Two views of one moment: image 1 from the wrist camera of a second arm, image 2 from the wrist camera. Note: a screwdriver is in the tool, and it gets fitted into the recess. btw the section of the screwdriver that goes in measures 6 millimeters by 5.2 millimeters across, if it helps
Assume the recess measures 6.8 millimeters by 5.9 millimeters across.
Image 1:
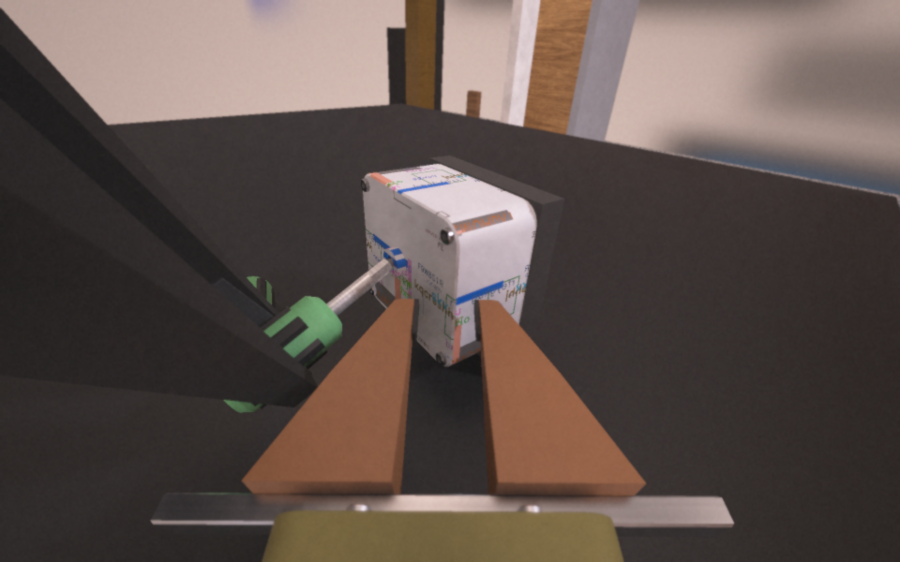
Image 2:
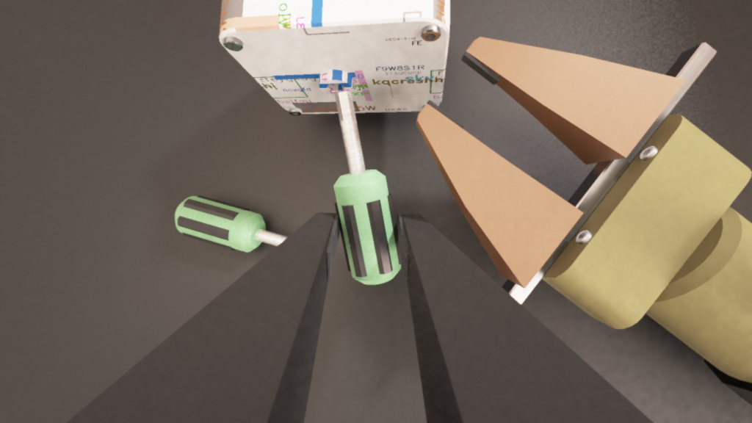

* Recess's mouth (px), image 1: x=390, y=263
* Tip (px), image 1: x=388, y=264
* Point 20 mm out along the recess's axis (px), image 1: x=345, y=275
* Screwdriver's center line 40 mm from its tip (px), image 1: x=307, y=329
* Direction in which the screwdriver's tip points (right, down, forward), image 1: [0.67, -0.62, 0.42]
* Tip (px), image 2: x=342, y=92
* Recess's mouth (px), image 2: x=335, y=87
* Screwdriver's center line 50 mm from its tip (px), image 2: x=367, y=223
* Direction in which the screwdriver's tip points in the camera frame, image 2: [-0.18, -0.96, -0.21]
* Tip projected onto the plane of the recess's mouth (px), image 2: x=342, y=85
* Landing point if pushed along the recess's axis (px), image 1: x=393, y=262
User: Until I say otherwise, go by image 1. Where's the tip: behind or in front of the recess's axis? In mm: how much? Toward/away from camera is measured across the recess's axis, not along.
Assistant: In front, 3.5 mm
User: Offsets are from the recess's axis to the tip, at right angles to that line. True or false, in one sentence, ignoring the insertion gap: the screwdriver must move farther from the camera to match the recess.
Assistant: True, it must move farther from the camera.
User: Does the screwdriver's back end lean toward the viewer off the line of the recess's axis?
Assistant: No
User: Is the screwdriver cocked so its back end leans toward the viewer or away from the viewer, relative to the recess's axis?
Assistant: Away
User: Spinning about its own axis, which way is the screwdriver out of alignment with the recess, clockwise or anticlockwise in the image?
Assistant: It's out clockwise.
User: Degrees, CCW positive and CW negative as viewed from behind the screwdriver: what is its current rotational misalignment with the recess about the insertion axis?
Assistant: -9°
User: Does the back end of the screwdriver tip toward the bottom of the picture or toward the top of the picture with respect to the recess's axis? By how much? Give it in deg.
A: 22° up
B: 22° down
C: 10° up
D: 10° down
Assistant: B
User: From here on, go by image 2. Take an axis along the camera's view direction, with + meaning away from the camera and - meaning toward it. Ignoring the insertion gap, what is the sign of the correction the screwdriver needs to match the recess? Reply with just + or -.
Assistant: +
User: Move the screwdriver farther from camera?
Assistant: Yes
